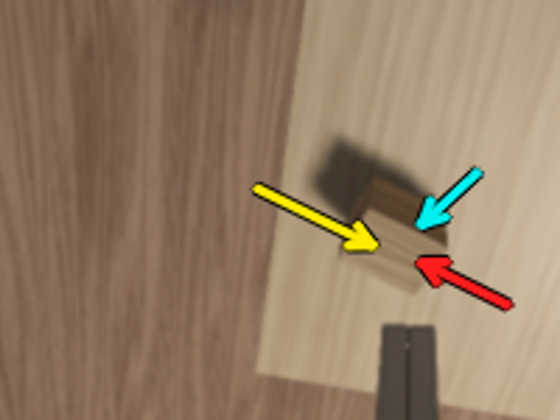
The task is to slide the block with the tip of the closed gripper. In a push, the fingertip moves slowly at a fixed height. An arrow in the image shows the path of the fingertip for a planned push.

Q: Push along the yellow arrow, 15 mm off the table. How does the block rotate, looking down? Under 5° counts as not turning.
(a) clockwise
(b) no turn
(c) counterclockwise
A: c
